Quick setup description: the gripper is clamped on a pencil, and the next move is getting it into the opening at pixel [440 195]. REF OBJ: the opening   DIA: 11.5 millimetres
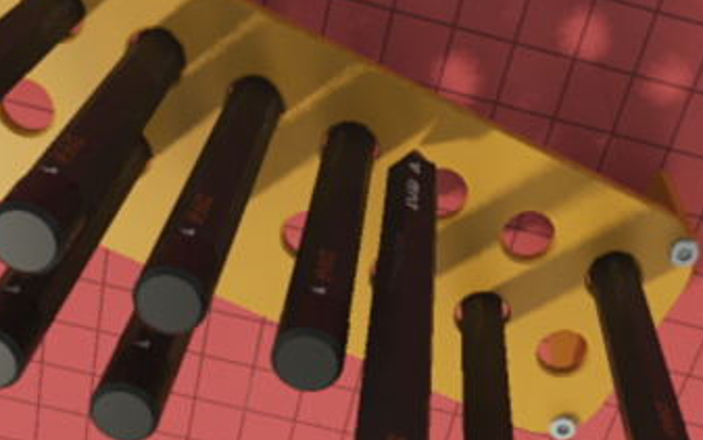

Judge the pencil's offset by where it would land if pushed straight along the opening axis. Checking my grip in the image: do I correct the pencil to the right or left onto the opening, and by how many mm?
Right, 6 mm
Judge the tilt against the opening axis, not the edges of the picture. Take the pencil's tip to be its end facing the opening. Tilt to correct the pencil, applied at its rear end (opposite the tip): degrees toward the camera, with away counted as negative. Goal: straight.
3°
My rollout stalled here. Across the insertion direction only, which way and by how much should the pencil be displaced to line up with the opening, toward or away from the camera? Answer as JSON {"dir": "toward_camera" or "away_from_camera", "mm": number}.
{"dir": "away_from_camera", "mm": 10}
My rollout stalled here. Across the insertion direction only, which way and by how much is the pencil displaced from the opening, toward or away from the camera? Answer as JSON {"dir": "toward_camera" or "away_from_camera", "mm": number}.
{"dir": "toward_camera", "mm": 10}
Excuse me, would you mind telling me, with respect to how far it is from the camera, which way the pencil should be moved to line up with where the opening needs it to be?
Farther from the camera
